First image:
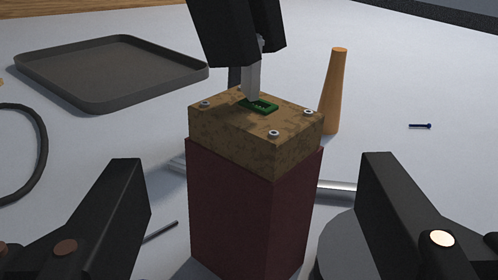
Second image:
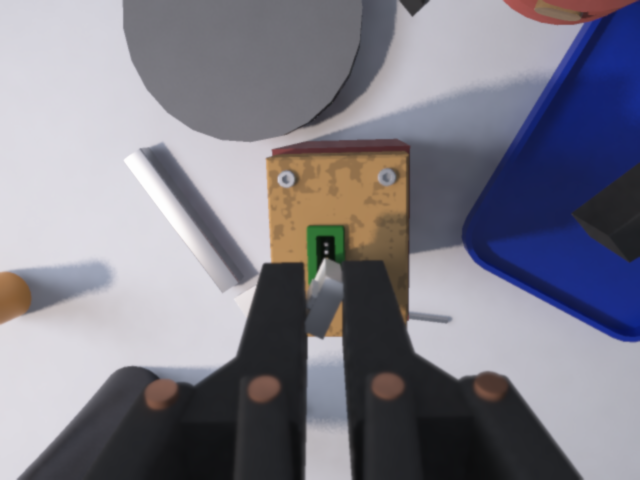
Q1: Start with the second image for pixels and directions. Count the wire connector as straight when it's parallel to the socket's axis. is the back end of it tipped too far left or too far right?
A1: right
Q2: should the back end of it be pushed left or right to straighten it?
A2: left
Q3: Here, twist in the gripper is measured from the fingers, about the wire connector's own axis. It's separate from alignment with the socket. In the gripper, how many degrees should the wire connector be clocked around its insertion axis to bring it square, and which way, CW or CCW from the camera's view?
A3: 26.1° CCW
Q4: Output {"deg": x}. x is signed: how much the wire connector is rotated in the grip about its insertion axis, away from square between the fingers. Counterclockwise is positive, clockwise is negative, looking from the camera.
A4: {"deg": -26.1}
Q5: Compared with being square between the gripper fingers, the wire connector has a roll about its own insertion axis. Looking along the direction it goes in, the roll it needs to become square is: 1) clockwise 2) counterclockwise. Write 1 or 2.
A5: 2
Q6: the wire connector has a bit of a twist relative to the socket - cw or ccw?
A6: cw
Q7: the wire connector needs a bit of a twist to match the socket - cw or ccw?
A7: ccw
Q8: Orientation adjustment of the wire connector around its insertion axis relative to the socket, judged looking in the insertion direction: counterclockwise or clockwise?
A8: counterclockwise
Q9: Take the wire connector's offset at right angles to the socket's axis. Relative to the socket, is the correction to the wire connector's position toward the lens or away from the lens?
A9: Toward the lens
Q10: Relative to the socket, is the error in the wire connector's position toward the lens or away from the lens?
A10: Away from the lens
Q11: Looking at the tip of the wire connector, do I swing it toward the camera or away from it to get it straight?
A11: Toward
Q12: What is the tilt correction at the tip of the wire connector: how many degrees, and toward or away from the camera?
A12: 6.2° toward the camera
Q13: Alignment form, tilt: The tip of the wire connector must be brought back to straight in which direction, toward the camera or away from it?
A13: The tip must be brought back 6.2° toward the camera.
